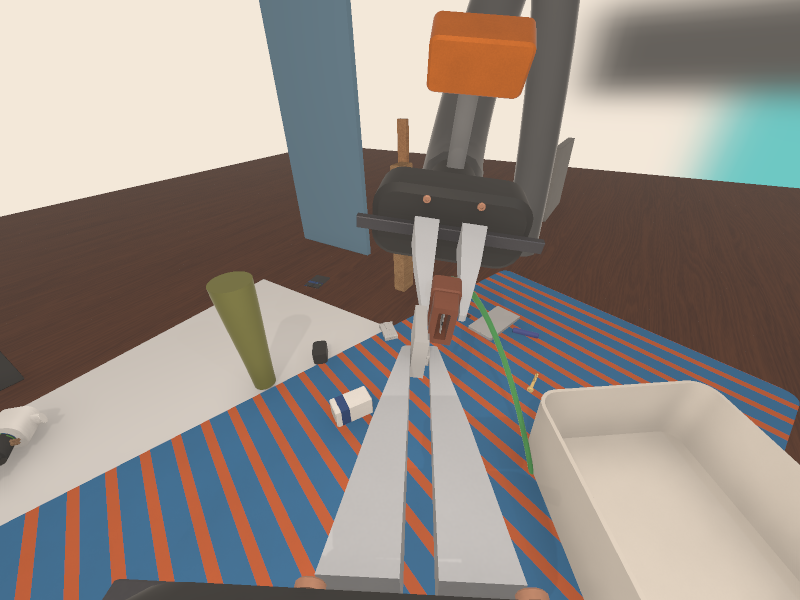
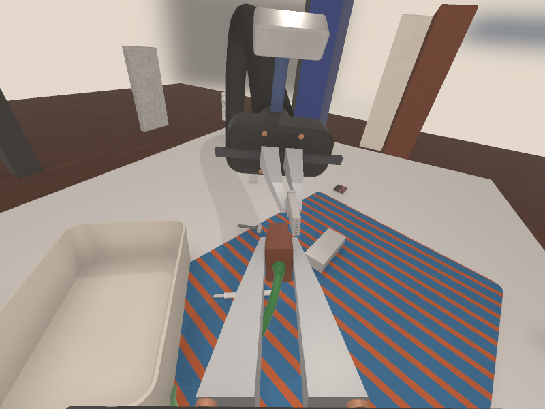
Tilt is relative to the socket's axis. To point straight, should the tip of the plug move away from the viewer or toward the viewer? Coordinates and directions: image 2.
toward
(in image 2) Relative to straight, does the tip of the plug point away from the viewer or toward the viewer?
away
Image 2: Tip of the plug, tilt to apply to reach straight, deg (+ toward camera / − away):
9°
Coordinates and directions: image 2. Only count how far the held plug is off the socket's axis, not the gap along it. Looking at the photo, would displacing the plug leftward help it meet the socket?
Yes
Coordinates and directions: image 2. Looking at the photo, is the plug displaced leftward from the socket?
No
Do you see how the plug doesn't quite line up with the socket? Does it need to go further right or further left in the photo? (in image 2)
It needs to go further left.
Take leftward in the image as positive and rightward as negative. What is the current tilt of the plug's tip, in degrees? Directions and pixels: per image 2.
-4°
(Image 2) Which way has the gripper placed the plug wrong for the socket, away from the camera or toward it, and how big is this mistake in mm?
Toward the camera, 4.5 mm.
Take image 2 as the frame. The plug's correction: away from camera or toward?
Away from the camera.
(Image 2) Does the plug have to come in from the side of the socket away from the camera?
No
